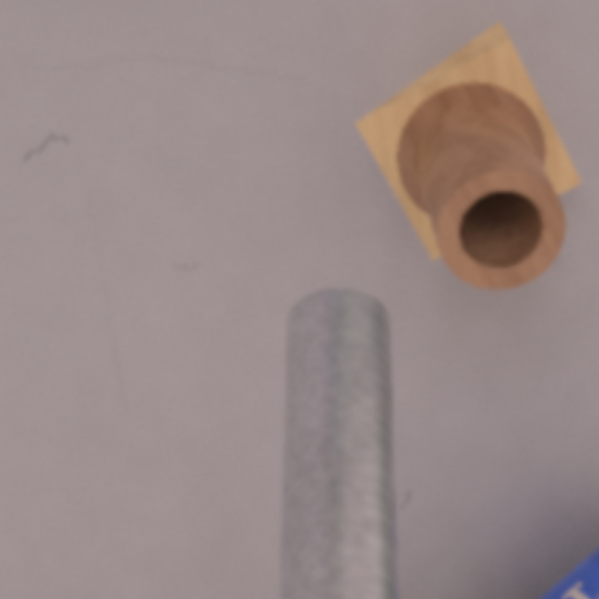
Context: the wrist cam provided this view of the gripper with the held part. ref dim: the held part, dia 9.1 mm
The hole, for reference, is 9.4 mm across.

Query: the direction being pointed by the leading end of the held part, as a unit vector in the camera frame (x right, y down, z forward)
[0.00, -0.76, 0.65]
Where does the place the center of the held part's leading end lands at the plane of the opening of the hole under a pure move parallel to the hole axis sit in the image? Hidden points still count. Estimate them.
[314, 162]
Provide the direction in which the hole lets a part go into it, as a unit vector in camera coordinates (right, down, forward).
[-0.07, -0.48, 0.87]
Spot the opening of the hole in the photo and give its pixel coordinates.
[501, 231]
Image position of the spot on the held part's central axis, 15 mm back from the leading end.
[338, 451]
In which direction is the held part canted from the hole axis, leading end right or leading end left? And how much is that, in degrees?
right, 9 degrees
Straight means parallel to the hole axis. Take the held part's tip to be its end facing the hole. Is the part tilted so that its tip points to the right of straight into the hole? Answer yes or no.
yes
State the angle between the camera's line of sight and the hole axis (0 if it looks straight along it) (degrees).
25 degrees
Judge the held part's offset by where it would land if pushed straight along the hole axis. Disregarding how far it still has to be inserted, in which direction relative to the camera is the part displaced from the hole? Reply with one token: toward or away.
toward
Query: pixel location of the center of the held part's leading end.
[338, 317]
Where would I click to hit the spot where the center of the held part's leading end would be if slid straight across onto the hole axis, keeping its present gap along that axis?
[567, 396]
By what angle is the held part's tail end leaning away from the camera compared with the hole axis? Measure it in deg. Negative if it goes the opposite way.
19
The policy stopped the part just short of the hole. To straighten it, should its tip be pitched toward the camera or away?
Its tip should be pitched away from the camera.
